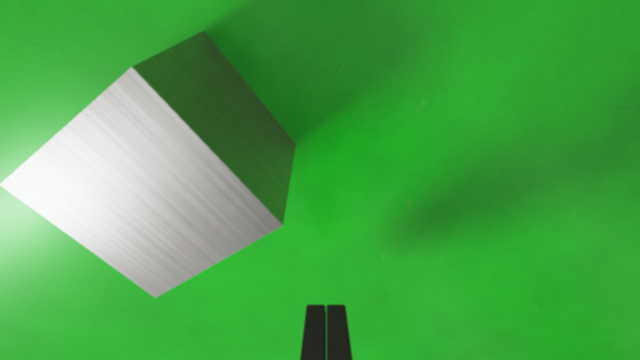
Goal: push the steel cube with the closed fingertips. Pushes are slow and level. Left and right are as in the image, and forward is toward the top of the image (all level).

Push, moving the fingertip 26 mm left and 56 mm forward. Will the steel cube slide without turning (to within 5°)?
No

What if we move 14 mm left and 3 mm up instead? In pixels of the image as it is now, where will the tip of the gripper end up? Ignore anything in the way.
(286, 330)

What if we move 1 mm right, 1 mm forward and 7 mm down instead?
(328, 305)

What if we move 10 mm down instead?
(325, 301)

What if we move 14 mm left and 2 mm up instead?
(286, 327)
